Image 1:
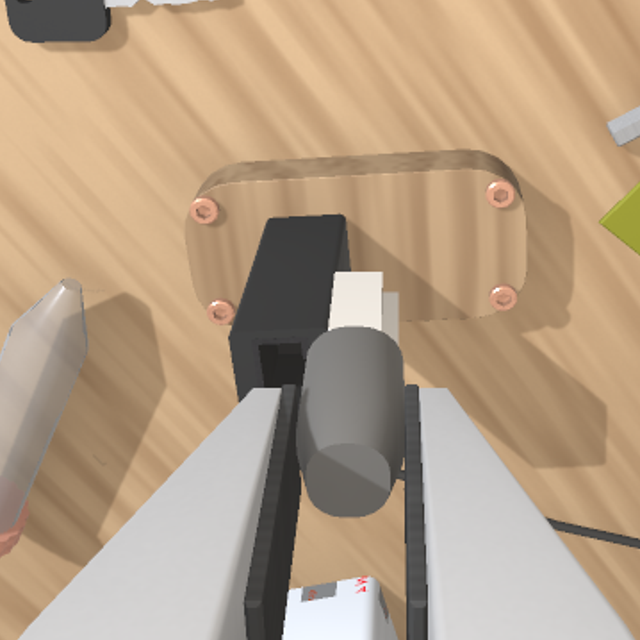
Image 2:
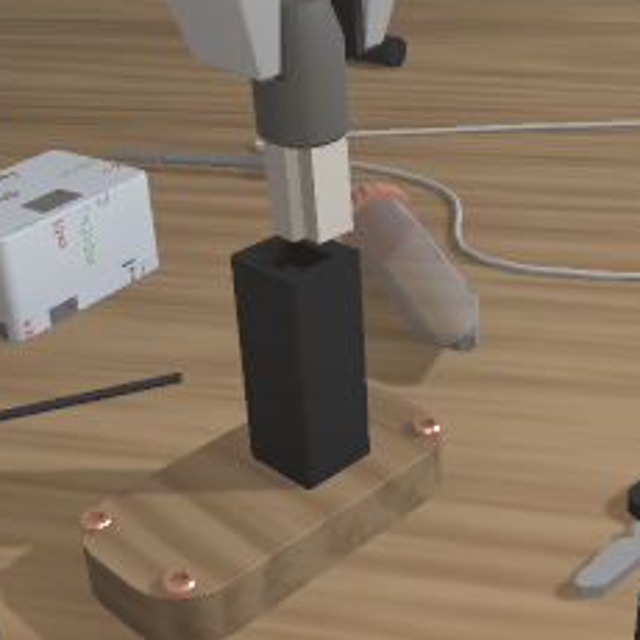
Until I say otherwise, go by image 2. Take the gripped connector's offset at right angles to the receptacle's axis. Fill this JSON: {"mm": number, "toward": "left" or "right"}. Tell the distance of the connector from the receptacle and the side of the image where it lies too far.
{"mm": 3.1, "toward": "right"}

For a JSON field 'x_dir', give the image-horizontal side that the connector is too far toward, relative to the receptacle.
right

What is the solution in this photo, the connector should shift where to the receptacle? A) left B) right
A

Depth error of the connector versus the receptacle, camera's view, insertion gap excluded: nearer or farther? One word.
nearer

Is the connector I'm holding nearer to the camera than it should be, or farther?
It's nearer than it should be.

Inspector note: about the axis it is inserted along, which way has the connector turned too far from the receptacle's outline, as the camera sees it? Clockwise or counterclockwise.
clockwise

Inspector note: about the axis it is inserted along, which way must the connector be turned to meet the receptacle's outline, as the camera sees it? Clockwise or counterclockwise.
counterclockwise
